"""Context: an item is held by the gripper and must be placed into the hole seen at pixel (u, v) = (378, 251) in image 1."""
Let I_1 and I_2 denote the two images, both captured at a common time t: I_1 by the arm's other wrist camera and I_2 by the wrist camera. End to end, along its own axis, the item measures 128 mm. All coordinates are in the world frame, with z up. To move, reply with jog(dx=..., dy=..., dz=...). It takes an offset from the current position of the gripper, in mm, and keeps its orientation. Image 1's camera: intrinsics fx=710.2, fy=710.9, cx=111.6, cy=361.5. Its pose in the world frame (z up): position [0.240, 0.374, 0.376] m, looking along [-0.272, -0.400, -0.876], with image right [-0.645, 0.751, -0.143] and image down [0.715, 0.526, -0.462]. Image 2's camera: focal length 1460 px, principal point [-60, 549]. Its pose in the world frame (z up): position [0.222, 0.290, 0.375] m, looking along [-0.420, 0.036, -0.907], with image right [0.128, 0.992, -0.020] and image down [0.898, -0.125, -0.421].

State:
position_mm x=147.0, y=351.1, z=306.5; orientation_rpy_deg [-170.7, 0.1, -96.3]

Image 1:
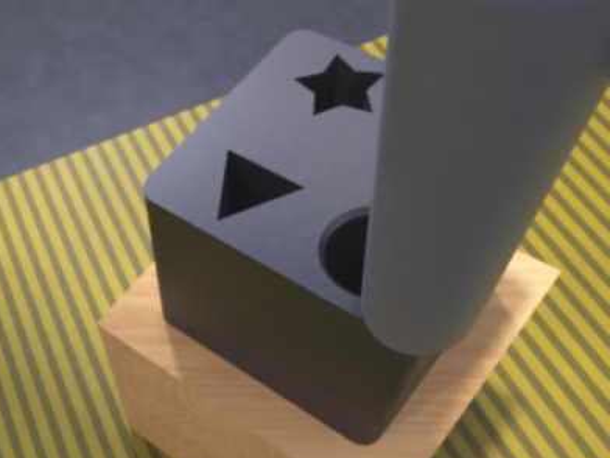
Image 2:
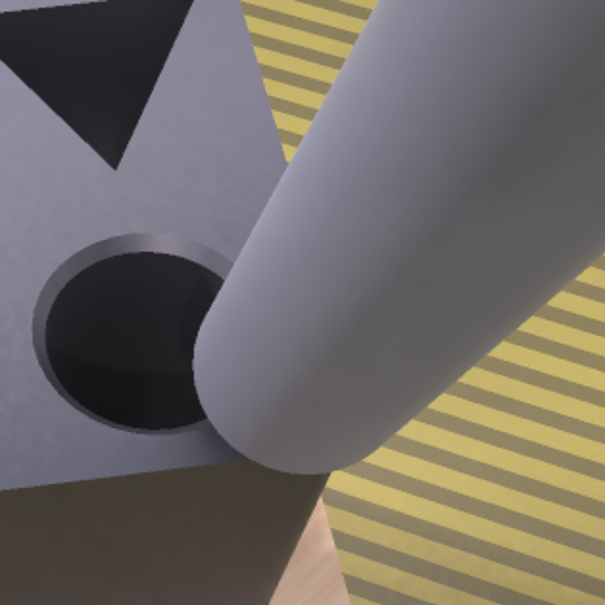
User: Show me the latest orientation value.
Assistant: [-170.7, 0.1, -96.3]
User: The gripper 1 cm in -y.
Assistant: jog(dx=0.0, dy=-10.0, dz=0.0)
